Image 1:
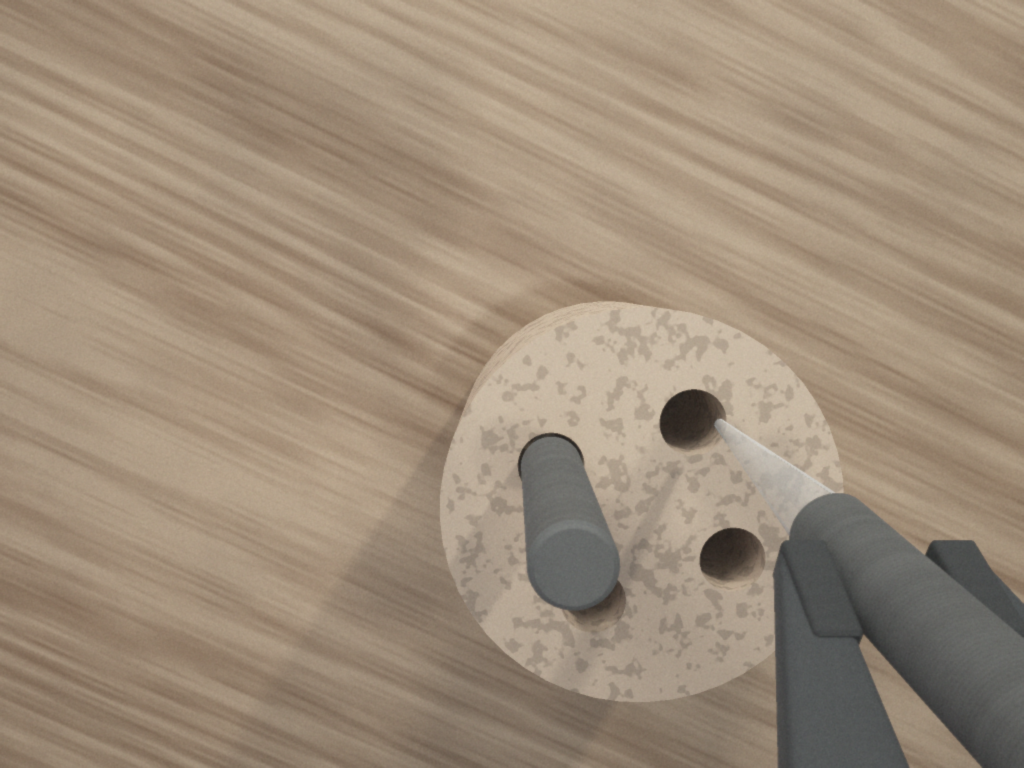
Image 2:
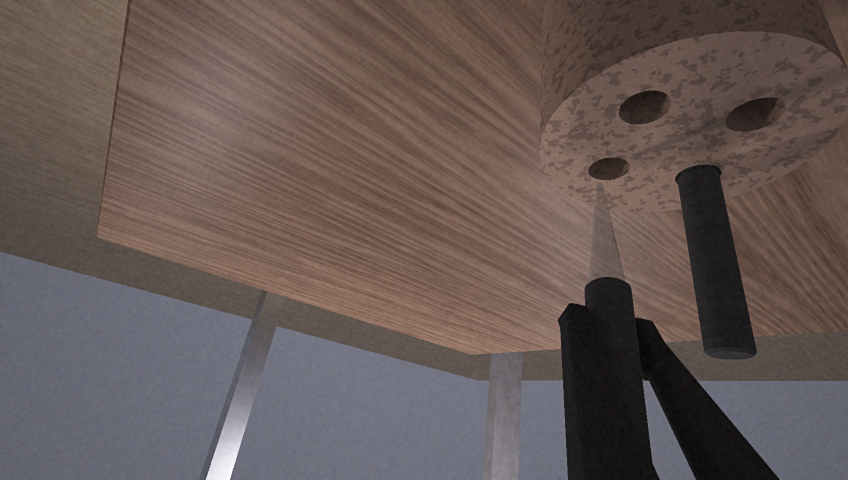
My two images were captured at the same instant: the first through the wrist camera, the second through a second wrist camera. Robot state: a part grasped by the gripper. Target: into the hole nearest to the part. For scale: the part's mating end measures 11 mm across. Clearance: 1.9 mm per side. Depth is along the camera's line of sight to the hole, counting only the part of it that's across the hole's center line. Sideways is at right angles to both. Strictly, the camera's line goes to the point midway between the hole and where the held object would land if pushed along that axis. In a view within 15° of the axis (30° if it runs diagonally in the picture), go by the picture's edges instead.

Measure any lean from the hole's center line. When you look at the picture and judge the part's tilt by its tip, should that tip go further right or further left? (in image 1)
The tip should go further right.

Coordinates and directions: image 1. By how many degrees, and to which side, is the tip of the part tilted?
7° to the left

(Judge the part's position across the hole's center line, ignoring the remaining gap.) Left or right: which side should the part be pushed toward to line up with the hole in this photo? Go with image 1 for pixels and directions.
left

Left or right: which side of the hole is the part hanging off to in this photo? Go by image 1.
right

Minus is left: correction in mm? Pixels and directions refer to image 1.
-3.8 mm

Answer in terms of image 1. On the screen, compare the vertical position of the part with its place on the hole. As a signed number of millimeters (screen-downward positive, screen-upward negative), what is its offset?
-1.0 mm

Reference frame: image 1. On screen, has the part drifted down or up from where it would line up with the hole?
Up

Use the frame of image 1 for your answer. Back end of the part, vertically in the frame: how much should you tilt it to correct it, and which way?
11°, up

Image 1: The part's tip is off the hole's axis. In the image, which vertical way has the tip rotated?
Up
